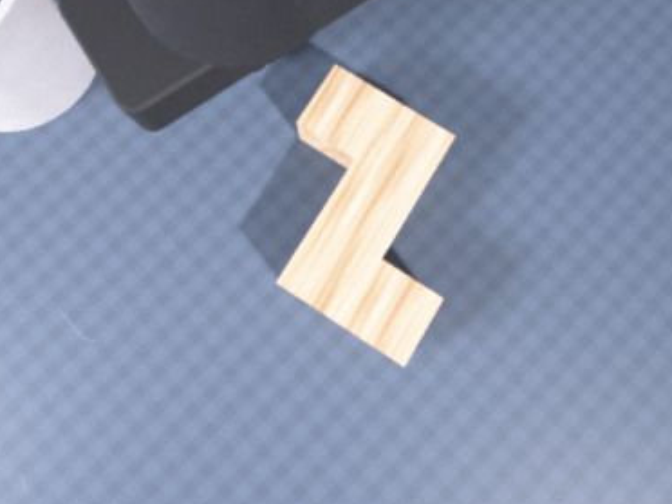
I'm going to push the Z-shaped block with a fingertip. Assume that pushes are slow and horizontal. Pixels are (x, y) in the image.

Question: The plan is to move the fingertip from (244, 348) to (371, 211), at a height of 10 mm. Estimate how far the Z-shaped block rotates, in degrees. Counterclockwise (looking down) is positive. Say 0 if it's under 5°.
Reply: 0
